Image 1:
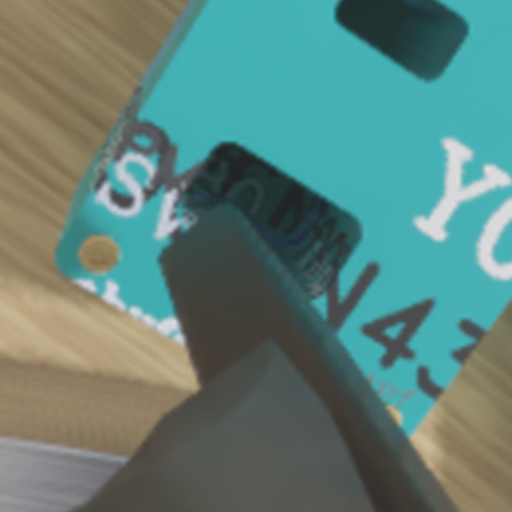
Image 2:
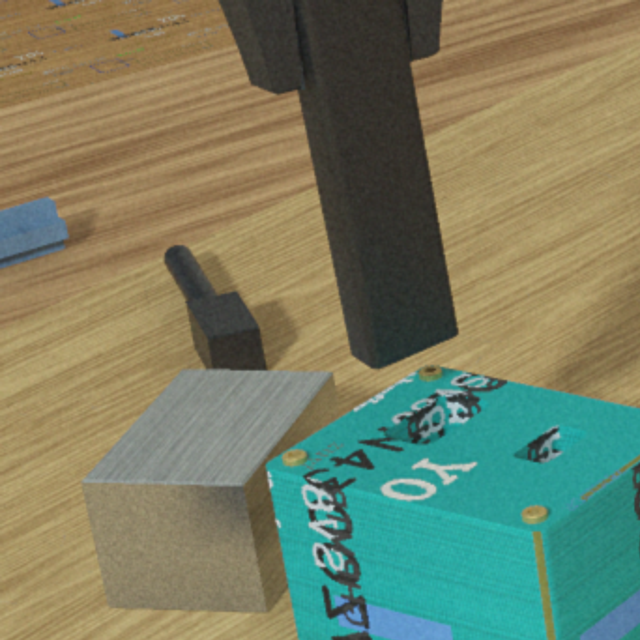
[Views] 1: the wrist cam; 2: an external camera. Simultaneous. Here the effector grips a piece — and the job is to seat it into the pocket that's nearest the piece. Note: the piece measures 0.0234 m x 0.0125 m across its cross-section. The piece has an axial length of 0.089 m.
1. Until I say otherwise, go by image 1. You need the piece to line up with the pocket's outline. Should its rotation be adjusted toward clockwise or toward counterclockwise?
It should be adjusted toward counterclockwise.

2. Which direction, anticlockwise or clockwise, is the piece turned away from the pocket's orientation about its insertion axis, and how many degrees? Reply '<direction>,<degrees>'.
clockwise,20.1

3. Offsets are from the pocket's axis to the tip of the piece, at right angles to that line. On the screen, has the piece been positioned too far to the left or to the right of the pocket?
It has been positioned too far to the left.

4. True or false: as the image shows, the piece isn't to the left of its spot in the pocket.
False

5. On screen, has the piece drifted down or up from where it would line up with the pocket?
Down

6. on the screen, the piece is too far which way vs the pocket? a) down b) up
a

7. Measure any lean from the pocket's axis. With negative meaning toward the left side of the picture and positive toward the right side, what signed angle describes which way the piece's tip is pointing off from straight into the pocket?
-5.2°

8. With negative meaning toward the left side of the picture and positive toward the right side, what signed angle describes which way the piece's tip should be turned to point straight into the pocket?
+5.2°

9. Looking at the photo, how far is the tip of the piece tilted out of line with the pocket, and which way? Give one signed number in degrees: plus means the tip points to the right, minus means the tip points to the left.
-5.2°
